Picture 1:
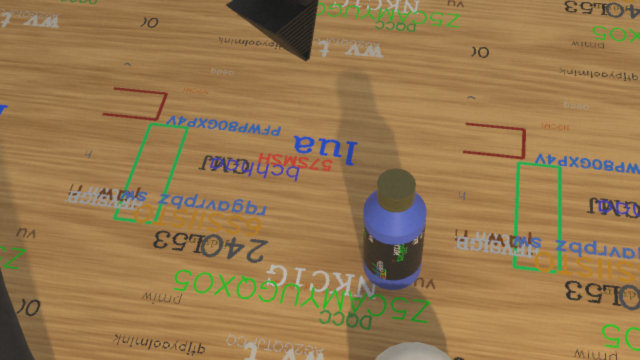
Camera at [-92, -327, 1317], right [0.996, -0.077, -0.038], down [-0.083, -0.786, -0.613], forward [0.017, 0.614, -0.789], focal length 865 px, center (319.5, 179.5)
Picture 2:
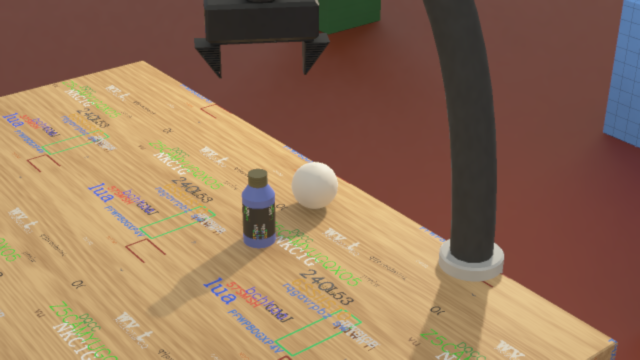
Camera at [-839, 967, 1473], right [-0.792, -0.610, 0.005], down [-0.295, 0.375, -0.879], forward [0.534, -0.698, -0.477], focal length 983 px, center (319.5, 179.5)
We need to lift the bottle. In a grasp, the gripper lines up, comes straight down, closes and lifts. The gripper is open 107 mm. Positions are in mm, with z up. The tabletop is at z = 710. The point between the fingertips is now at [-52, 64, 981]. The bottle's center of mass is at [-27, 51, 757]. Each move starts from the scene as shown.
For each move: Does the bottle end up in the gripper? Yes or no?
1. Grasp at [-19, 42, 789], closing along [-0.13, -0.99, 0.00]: Yes
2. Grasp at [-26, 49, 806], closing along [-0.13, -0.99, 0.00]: Yes
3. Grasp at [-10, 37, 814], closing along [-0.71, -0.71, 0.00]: No
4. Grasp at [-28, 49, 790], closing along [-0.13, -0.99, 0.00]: Yes
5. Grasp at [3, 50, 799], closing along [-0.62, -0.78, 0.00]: No
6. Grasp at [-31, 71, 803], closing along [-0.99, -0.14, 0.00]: No
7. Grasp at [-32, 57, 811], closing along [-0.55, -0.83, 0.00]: Yes
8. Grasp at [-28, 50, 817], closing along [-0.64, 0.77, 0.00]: Yes
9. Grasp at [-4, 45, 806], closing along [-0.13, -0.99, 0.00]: No
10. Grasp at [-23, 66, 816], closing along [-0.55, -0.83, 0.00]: Yes
